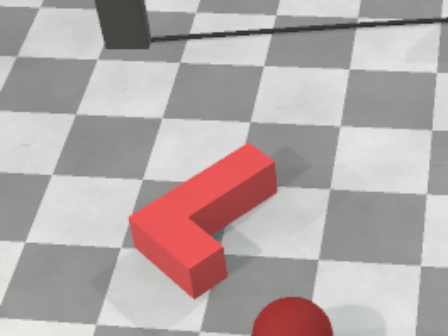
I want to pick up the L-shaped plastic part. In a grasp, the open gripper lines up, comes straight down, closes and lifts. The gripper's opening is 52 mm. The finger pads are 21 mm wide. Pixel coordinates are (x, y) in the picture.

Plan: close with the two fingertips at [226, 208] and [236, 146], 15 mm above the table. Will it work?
No.
